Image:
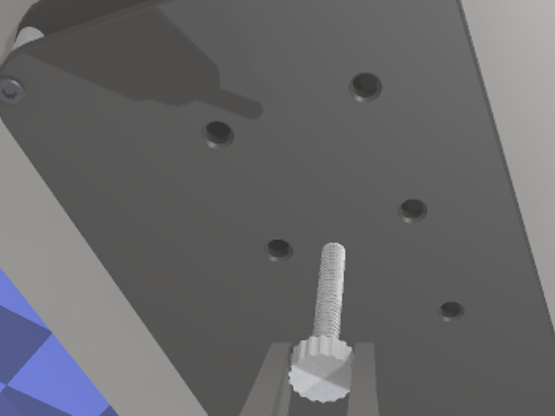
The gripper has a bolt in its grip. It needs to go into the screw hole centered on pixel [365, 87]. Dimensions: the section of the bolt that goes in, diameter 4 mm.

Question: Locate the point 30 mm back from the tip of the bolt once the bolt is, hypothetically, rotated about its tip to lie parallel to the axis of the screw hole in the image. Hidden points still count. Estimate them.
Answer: [337, 382]

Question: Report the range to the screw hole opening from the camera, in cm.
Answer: 18.6 cm

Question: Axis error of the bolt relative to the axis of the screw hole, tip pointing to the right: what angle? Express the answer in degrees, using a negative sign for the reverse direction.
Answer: 4

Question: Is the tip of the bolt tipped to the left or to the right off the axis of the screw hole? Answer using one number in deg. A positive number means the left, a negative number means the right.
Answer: -4

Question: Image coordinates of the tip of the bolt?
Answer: [333, 251]

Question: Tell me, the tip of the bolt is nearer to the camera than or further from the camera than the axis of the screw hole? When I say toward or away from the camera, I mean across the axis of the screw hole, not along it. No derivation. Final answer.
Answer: Further

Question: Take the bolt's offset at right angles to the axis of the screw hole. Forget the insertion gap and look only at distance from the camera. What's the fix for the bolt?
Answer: Move it toward the camera.

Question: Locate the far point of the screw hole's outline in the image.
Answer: [365, 99]

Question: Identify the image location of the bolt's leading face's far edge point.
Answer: [334, 260]

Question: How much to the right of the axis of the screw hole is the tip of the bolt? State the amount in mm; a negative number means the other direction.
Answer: -6.8

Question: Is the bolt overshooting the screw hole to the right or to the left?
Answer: left

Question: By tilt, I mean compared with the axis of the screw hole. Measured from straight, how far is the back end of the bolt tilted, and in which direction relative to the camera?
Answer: 2°, toward the camera

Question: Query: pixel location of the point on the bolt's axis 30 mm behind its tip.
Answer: [322, 377]

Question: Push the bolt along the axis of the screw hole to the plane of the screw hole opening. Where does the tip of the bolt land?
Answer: [331, 138]

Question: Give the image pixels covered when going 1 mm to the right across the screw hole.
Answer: 5.5

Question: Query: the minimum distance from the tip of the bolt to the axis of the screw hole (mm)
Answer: 12.4 mm
